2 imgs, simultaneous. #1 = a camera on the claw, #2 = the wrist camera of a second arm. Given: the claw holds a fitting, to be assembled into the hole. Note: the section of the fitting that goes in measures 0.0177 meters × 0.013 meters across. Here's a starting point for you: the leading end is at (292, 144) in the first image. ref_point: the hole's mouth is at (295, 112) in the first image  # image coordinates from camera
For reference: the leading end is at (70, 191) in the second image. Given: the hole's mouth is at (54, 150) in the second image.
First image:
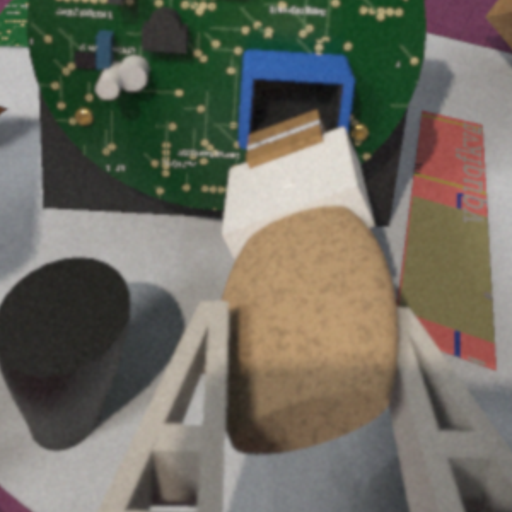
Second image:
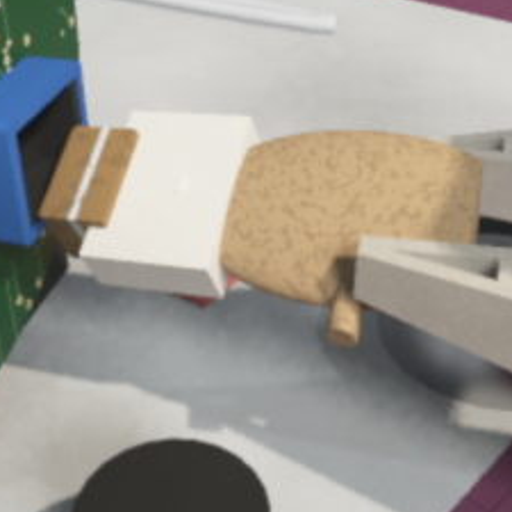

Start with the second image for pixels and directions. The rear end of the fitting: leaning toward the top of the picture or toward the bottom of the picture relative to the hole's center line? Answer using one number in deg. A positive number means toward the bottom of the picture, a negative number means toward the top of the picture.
-2.4
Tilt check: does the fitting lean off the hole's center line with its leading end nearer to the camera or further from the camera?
further
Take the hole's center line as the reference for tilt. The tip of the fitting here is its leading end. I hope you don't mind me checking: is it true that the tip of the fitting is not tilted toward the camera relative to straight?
Yes
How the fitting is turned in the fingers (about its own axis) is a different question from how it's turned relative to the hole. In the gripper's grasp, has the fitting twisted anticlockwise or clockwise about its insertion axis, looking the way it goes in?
Anticlockwise
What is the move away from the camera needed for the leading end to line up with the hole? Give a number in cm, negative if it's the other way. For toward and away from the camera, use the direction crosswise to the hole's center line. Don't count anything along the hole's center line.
-0.39
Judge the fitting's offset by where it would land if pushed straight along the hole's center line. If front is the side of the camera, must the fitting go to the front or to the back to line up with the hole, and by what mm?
To the front, 3.9 mm.
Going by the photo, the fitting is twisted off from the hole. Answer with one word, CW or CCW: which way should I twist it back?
CW
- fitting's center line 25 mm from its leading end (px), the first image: (297, 214)
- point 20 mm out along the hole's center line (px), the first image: (302, 167)
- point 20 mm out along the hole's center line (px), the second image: (169, 163)
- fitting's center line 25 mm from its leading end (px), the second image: (210, 203)
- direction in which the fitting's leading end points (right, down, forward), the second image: [-0.93, -0.07, 0.36]
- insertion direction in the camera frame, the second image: [-0.95, -0.11, 0.29]
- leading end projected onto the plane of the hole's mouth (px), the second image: (59, 190)
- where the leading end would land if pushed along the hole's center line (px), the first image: (292, 139)
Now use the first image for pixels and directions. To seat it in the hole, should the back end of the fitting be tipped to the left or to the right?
right
